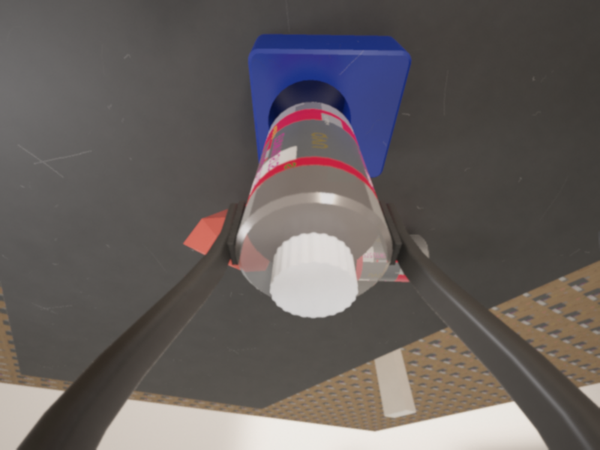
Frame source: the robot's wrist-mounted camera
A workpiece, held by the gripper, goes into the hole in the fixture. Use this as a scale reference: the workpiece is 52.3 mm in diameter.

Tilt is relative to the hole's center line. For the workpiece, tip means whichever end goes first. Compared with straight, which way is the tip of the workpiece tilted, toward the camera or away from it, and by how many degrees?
Away from the camera, 7°

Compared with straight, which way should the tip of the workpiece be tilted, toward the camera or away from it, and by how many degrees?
Toward the camera, 7°

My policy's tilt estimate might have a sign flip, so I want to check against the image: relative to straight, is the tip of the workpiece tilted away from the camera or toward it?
The tip is tilted away from the camera.
